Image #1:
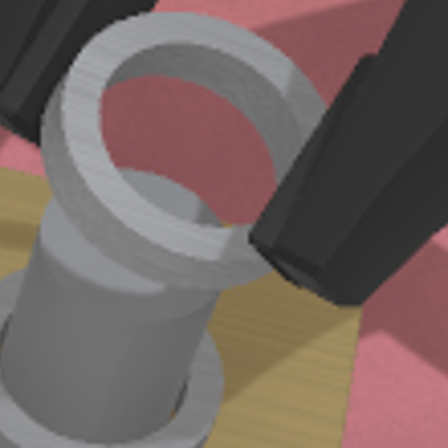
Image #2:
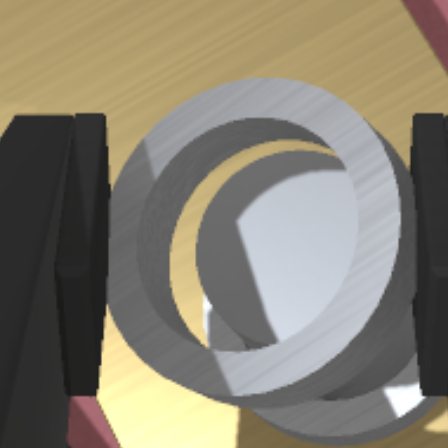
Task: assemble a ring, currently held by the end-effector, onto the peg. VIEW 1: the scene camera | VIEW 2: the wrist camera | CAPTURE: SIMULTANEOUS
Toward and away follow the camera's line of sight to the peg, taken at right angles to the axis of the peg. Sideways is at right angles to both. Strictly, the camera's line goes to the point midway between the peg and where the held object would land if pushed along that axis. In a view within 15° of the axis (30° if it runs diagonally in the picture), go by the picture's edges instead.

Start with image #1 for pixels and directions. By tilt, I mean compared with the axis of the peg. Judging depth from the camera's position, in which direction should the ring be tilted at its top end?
Away from the camera's position
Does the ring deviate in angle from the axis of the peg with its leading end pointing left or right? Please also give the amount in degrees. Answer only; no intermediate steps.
left, 11 deg
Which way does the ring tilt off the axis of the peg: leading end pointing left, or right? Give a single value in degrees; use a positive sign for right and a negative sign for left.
-11
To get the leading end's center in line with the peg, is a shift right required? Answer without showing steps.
no
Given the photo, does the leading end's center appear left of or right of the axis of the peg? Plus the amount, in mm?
right, 1.0 mm
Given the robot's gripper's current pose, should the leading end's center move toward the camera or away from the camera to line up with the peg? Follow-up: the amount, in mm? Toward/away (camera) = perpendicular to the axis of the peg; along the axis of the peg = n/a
toward, 2.5 mm
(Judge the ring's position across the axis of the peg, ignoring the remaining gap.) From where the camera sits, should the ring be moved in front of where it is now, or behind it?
in front
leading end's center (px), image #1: [175, 165]
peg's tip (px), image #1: [134, 243]
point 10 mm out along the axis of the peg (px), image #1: [160, 171]
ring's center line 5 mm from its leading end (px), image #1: [199, 135]
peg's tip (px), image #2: [294, 246]
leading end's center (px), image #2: [274, 251]
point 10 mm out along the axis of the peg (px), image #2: [269, 210]
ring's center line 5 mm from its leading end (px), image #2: [246, 233]
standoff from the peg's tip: 8.3 mm
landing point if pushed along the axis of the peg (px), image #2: [295, 280]
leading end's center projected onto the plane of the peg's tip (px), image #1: [153, 225]
